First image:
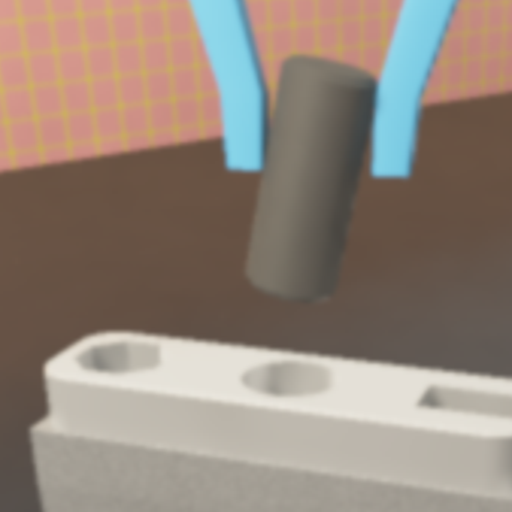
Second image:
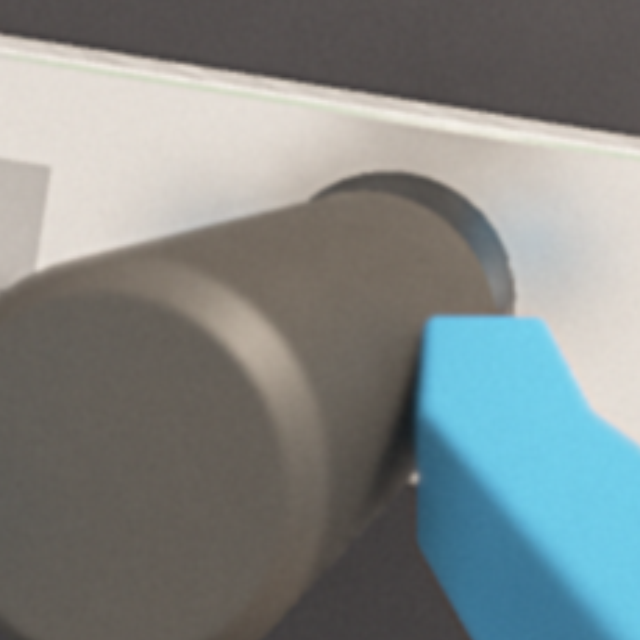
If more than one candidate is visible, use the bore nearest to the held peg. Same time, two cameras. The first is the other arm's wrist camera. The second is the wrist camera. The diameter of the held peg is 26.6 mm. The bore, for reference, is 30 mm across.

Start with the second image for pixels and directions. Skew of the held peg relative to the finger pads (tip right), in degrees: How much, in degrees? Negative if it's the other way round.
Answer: 12
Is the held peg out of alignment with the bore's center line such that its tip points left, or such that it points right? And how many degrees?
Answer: 12° right
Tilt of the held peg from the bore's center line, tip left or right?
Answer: right
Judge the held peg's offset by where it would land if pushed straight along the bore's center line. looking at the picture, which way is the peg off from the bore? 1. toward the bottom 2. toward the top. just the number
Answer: 2
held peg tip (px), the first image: (290, 287)
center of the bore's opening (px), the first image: (290, 378)
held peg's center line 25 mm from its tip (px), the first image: (306, 202)
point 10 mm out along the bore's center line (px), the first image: (289, 346)
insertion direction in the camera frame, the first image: [-0.02, 0.88, 0.48]
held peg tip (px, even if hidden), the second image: (368, 323)
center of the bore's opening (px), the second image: (388, 298)
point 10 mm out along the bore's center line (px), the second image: (384, 310)
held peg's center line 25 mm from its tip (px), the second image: (292, 369)
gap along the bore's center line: 29 mm
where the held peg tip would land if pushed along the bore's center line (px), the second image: (382, 286)
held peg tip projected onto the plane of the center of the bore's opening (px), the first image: (291, 380)
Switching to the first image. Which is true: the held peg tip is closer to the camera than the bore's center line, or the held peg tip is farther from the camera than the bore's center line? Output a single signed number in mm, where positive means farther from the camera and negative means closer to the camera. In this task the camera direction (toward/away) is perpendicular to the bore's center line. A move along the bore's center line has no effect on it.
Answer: -1
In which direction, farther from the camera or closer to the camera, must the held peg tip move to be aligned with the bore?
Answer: farther
